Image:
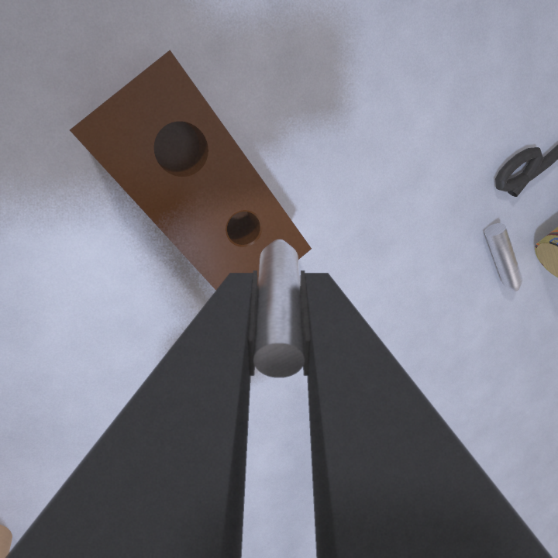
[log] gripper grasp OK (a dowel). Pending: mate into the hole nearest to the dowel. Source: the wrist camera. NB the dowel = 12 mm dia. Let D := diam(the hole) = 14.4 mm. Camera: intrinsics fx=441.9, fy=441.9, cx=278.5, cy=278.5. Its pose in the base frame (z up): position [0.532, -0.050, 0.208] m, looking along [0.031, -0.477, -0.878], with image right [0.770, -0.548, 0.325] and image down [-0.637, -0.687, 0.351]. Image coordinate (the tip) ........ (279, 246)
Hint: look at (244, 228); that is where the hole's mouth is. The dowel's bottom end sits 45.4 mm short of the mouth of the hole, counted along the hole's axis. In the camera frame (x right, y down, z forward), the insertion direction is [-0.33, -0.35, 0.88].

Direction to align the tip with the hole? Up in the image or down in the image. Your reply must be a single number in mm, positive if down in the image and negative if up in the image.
5.8
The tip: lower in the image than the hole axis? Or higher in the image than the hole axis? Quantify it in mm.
5.8 mm higher
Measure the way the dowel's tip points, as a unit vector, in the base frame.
[0.41, 0.03, -0.91]
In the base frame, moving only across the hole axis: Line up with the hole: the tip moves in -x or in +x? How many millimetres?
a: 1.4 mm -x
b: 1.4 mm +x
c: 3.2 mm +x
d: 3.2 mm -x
d
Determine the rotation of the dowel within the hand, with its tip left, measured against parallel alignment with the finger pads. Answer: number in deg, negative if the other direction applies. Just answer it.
0
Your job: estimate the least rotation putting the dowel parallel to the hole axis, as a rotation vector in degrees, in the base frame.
[-2, 24, 0]
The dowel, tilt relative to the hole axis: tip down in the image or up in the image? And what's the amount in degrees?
15 degrees up
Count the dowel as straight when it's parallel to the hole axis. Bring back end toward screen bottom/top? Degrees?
Toward screen top, 15°
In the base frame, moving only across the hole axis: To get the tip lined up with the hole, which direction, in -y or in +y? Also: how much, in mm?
4.8 mm -y
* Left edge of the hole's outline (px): (227, 230)
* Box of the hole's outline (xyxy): [227, 211, 260, 245]
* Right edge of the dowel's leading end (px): (287, 247)
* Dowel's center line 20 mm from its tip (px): (279, 284)
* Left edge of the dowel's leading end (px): (270, 245)
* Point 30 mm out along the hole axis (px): (265, 249)
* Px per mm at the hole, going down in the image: 2.3
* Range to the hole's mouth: 18.7 cm
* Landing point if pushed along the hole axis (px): (243, 215)
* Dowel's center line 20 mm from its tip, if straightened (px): (301, 266)
